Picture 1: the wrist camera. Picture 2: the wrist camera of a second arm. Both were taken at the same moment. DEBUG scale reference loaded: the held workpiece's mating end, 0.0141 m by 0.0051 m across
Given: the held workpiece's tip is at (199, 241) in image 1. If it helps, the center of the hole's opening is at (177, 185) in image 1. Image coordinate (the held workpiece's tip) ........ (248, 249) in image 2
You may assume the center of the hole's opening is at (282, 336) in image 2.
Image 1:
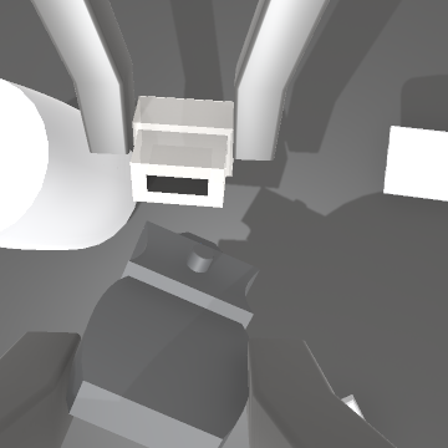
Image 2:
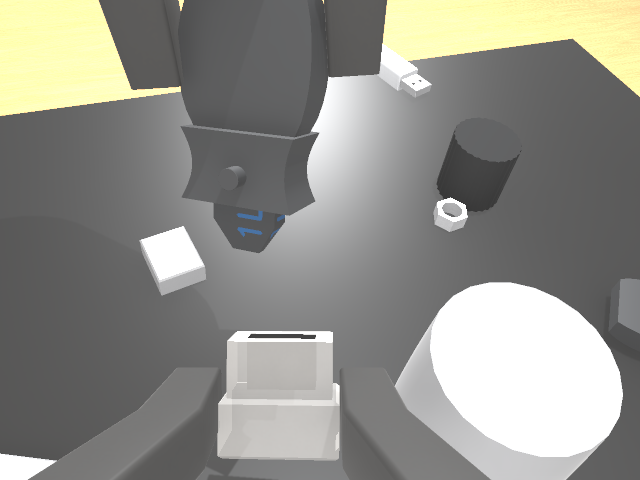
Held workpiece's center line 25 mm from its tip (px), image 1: (178, 313)
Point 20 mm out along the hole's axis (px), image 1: (166, 251)
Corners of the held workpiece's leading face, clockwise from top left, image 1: (188, 231), (215, 243), (211, 251), (184, 239)
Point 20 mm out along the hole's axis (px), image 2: (282, 243)
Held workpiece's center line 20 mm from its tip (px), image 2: (250, 155)
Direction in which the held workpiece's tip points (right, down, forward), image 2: [-0.06, 0.95, 0.31]
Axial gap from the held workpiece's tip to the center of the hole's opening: 18.9 mm
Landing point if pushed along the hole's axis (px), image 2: (247, 338)
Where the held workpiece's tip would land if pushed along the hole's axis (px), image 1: (207, 179)
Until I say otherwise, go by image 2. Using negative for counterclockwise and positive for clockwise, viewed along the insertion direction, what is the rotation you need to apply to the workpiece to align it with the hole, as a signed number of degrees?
-19°
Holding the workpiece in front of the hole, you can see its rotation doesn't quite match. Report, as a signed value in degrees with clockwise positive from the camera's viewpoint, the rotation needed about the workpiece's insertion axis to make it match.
-19 degrees
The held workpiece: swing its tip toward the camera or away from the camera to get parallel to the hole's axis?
Toward
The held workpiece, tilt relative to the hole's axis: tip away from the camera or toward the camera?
Away
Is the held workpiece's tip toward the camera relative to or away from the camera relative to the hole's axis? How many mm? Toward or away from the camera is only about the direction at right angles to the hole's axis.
1.7 mm toward
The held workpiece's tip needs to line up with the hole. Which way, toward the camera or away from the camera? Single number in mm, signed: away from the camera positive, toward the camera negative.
1.7
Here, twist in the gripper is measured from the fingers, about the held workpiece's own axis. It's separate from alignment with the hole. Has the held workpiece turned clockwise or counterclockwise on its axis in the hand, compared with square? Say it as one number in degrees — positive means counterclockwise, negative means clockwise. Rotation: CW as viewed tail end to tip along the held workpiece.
-21
